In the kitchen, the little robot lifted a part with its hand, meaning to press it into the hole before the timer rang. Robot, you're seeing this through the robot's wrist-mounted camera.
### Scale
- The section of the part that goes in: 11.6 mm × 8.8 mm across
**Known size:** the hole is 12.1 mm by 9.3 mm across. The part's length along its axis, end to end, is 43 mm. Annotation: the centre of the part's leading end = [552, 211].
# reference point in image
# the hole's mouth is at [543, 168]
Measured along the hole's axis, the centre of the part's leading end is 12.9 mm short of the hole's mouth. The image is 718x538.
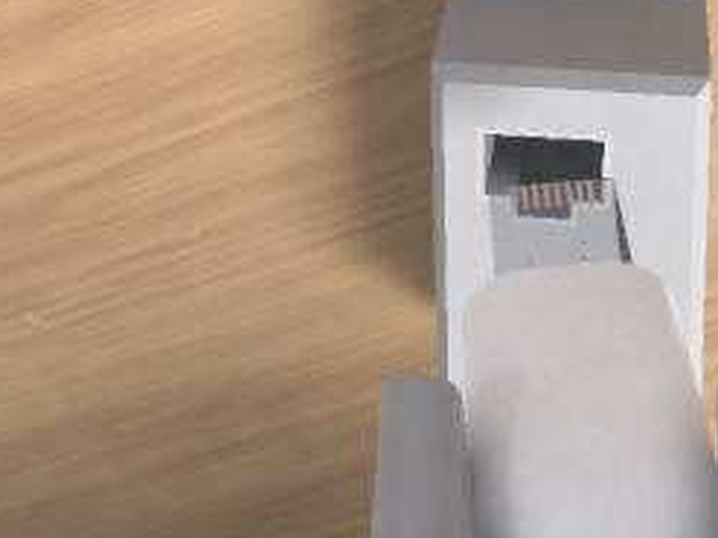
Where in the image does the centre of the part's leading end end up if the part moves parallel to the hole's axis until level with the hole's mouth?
[560, 134]

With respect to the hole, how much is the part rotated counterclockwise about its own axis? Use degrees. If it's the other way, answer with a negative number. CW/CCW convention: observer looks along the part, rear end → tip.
4

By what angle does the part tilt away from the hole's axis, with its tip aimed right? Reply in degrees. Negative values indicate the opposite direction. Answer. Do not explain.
-9

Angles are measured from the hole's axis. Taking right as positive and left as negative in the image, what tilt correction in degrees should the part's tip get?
9°

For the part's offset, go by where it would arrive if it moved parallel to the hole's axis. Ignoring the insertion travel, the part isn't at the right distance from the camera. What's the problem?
It's too close to the camera.

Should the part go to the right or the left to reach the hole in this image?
The left

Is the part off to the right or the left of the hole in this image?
The right
